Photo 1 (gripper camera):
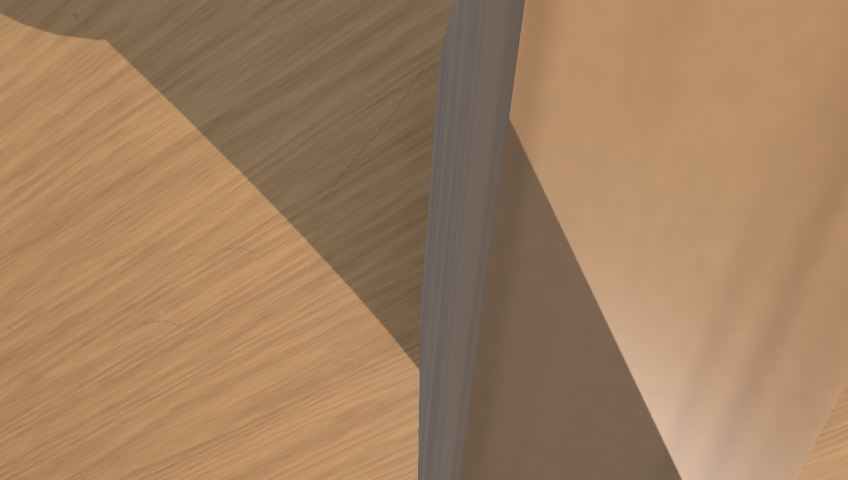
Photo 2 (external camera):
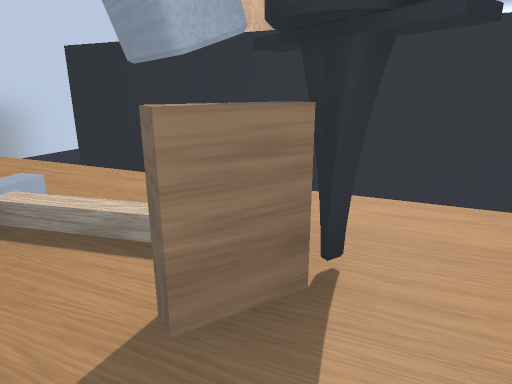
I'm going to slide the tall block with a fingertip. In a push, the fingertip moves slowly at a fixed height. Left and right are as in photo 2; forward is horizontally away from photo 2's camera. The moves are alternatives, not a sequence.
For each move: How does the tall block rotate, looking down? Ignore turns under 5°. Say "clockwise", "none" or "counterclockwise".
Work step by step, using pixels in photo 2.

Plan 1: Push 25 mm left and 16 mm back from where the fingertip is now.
Center of mass: (235, 209)
Path: (331, 257) to (287, 272)
The line of the push goes through the center of mass.
That leaves almost no lever to turn it.
Answer: none

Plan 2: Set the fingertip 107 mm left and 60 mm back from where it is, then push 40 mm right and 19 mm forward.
Center of mass: (235, 209)
Path: (70, 332) to (189, 301)
The line of the push goes through the center of mass.
That leaves almost no lever to turn it.
Answer: none
